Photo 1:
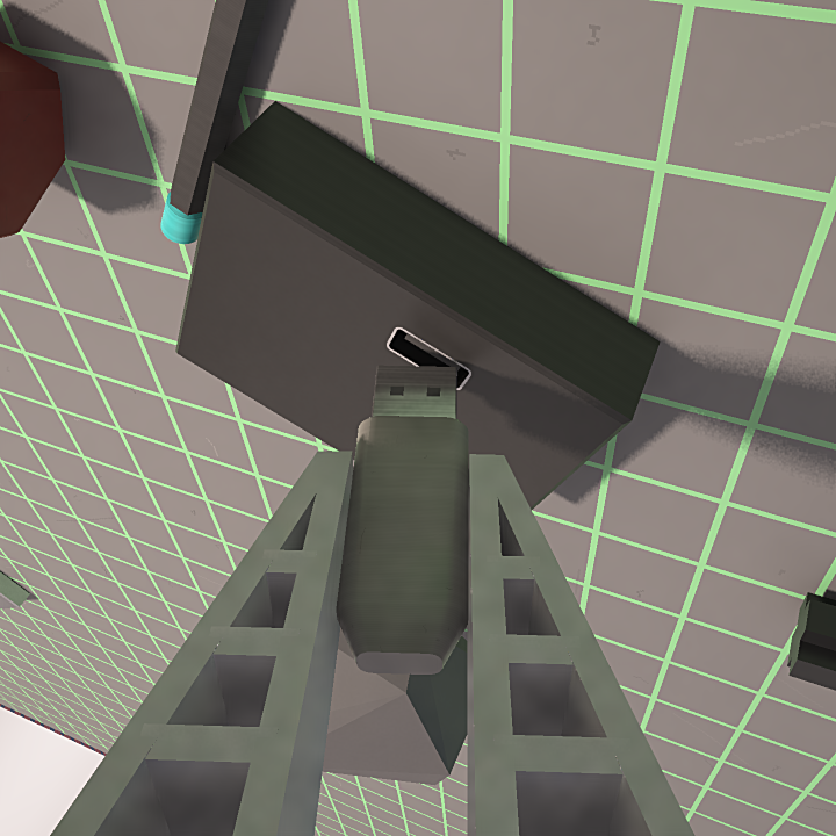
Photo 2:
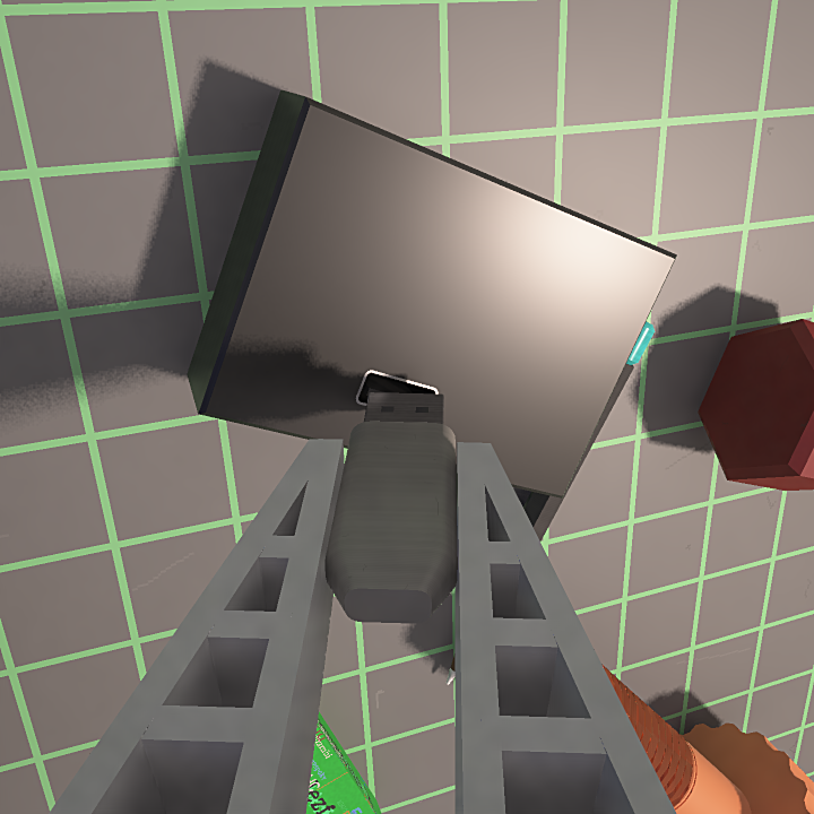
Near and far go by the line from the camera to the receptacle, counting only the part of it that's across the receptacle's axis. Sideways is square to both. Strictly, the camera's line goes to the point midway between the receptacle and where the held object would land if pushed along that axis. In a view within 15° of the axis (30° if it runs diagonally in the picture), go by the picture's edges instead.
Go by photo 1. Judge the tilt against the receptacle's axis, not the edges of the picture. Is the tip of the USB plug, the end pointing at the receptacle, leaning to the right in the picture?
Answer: No
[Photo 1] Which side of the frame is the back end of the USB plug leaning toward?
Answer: Right
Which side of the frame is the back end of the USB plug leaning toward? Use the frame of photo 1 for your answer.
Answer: Right
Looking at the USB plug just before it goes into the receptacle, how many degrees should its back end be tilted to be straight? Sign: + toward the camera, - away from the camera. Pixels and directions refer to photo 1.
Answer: -12°
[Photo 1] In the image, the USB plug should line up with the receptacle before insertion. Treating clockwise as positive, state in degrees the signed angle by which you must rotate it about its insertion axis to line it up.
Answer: +23°
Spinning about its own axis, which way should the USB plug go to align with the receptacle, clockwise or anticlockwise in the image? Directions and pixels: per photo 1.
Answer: It should go clockwise.
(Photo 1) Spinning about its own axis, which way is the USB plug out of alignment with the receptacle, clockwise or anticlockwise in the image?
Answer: It's out anticlockwise.
